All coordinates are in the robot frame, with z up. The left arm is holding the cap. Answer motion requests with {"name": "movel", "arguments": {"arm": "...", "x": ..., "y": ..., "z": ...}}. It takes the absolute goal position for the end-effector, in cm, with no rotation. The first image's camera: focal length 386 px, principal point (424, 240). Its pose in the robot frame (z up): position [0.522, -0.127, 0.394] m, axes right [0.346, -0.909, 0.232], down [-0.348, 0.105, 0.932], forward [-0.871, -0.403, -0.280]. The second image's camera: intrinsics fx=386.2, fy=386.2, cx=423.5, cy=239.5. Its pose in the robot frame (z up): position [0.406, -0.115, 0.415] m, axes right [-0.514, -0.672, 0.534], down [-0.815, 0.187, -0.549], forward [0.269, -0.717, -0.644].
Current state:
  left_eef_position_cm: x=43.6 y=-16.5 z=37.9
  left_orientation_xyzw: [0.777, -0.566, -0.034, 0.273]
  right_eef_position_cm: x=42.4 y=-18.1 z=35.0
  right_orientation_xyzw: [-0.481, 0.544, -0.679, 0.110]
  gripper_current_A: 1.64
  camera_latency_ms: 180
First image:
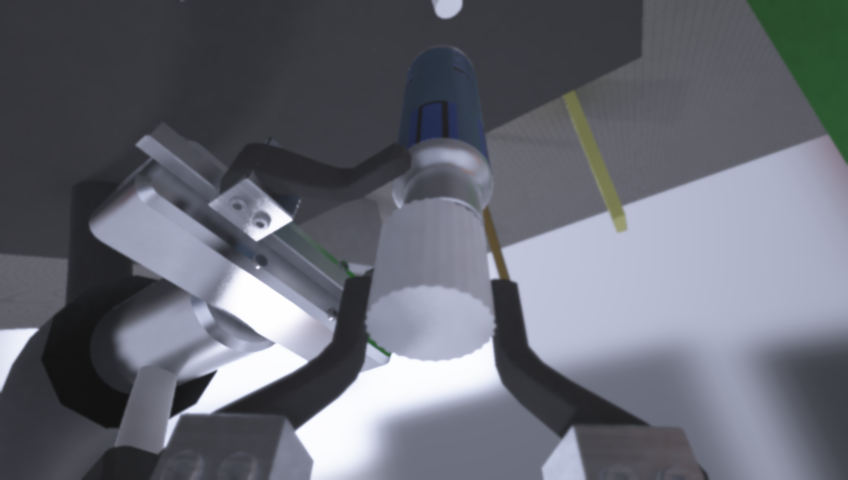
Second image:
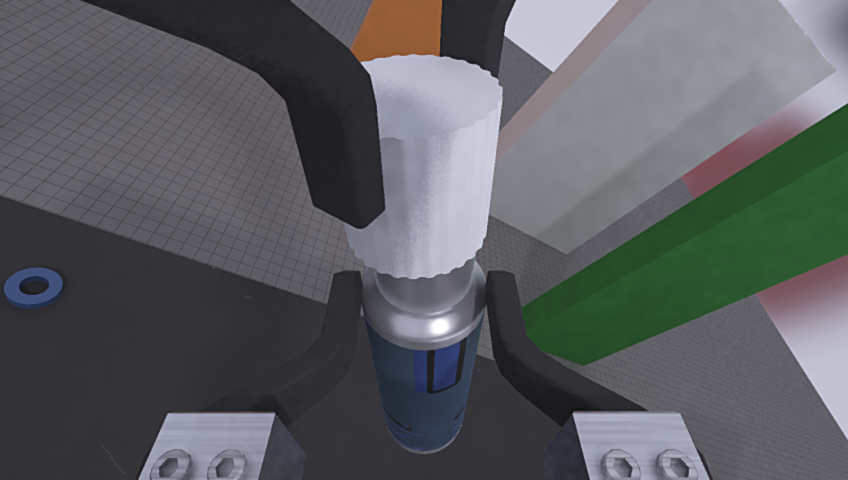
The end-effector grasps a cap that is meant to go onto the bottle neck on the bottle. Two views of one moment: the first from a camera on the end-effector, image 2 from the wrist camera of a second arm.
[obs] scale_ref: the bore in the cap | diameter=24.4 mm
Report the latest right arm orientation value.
[-0.481, 0.544, -0.679, 0.110]

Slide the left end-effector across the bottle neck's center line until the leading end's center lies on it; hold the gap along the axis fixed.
{"name": "movel", "arguments": {"arm": "left", "x": 43.7, "y": -16.7, "z": 38.0}}
